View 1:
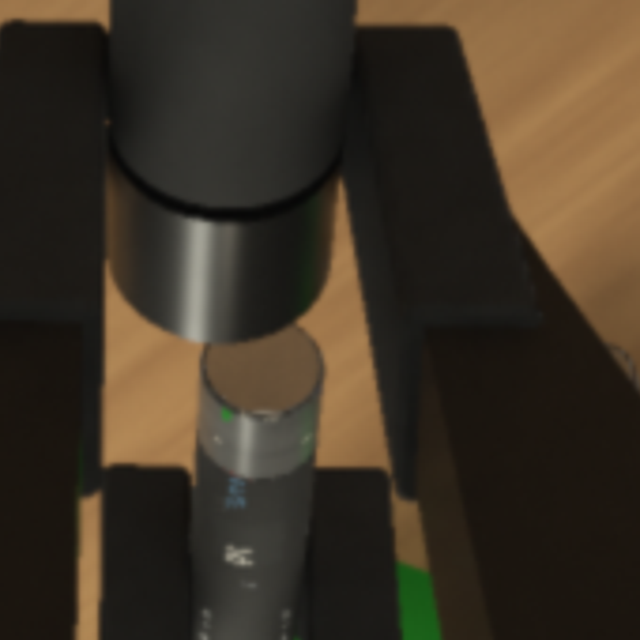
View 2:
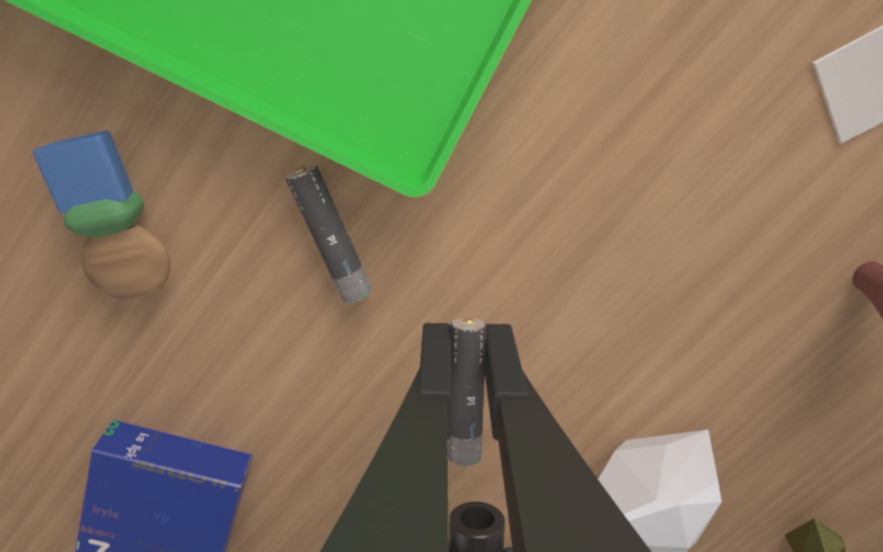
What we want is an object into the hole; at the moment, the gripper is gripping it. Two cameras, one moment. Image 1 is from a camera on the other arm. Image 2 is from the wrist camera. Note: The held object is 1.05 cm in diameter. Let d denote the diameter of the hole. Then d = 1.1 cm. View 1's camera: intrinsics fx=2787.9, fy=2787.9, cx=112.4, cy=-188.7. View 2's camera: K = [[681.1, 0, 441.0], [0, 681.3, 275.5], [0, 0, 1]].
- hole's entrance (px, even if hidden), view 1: (219, 254)
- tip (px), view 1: (262, 364)
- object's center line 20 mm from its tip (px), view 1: (252, 493)
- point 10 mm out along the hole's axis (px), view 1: (214, 331)
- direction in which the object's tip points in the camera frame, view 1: [0.01, -0.71, -0.70]
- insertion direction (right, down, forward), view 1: [0.01, -0.73, -0.69]
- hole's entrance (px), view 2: (477, 518)
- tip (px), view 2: (464, 457)
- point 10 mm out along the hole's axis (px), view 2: (478, 490)
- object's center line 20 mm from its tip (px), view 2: (466, 398)
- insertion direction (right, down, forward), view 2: [-0.02, 0.95, 0.32]
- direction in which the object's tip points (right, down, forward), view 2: [-0.02, 0.96, 0.29]
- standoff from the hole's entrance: 19.3 mm
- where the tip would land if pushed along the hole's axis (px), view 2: (462, 510)
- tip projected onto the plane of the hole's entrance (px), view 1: (273, 218)
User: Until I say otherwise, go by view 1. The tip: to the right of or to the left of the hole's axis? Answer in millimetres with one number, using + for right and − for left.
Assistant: 4.0
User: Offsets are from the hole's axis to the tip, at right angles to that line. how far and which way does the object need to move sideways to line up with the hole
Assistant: 4.0 mm left
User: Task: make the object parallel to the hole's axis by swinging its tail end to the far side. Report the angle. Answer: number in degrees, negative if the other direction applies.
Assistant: -1
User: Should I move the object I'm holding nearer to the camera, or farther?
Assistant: I should move it nearer.
